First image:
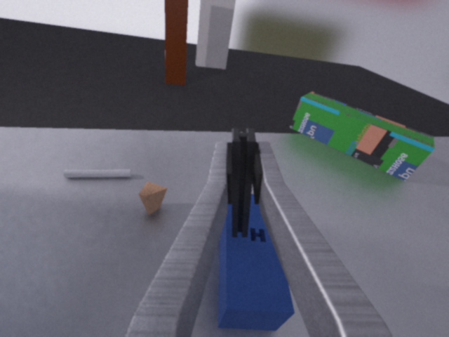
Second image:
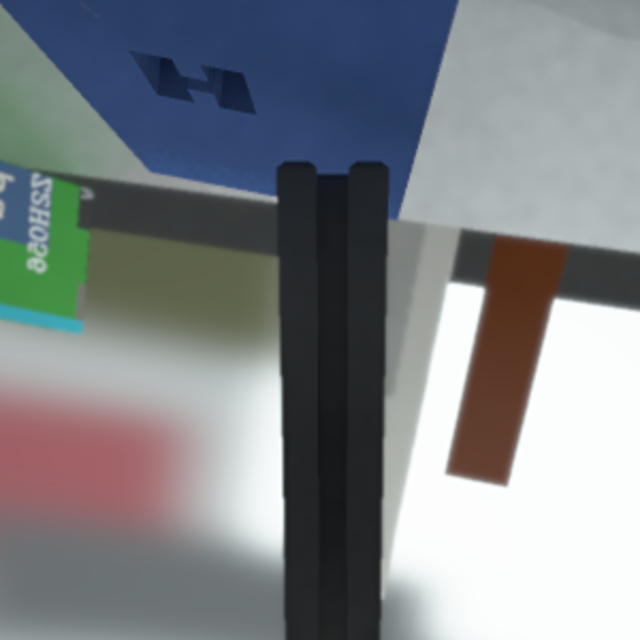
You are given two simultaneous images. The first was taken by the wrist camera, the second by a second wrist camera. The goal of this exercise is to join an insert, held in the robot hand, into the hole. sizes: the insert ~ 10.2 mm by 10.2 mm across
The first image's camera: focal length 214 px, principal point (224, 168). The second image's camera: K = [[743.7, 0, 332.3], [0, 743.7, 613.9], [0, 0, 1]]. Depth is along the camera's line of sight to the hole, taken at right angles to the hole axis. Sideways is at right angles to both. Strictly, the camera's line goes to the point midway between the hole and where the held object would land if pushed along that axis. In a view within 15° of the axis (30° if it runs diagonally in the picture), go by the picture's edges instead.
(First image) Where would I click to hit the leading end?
(239, 230)
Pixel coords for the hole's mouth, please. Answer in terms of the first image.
(257, 234)
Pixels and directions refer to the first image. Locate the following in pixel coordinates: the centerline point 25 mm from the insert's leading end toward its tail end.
(240, 206)
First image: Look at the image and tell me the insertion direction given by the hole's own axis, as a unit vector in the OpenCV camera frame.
[-0.16, 0.77, 0.62]
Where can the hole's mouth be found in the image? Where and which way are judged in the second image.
(197, 85)
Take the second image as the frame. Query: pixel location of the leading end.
(332, 176)
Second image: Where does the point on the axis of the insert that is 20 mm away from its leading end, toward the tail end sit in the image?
(332, 392)
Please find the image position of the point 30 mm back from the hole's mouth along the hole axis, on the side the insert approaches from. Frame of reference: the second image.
(162, 401)
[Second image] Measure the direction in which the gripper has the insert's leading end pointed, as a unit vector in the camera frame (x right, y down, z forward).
[0.00, -0.97, -0.26]
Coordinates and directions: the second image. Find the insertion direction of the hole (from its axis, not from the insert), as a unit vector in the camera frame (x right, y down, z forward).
[0.18, -0.94, -0.28]
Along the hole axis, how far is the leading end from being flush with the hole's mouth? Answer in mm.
6.1 mm
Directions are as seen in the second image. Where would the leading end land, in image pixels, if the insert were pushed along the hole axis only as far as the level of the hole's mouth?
(344, 104)
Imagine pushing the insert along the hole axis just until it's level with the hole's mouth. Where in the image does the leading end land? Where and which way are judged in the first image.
(237, 236)
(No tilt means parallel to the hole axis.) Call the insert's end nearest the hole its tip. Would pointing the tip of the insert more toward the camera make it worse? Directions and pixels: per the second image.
No
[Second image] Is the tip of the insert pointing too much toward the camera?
No
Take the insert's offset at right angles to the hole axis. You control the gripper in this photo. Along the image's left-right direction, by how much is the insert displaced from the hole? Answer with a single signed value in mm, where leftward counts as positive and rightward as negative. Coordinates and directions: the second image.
-14.0 mm
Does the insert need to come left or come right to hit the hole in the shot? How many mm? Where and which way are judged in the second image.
Left, 14.0 mm
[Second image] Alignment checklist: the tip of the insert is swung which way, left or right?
left
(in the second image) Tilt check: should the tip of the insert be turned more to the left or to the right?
right
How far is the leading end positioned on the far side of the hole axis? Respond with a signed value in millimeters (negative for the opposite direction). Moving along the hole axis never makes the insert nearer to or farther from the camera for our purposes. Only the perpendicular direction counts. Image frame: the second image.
-4.8
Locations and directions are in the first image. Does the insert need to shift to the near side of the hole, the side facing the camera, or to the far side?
far
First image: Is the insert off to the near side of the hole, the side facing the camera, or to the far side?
near
